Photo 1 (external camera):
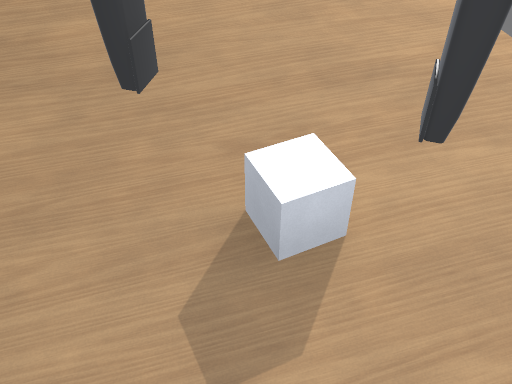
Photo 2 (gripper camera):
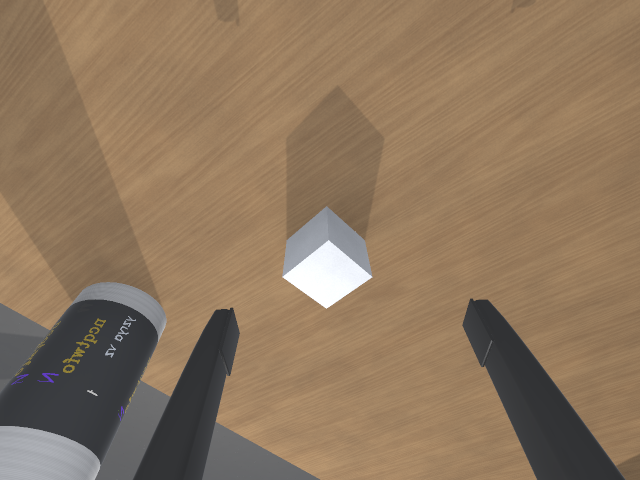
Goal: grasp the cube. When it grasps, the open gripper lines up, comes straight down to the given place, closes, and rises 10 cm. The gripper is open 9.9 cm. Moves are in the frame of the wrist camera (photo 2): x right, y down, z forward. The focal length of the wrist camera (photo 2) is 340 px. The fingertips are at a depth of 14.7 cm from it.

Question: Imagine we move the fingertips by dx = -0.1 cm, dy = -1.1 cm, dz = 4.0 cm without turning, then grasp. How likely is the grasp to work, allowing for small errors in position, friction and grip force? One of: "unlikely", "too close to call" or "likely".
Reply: unlikely
